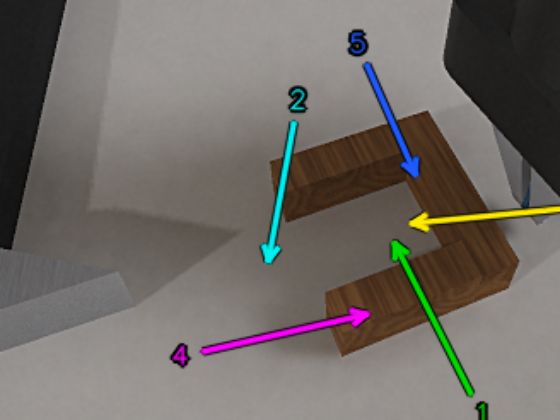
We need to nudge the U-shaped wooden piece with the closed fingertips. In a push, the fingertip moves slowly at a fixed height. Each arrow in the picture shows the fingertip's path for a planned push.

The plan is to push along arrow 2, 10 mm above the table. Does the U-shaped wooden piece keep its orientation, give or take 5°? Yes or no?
No
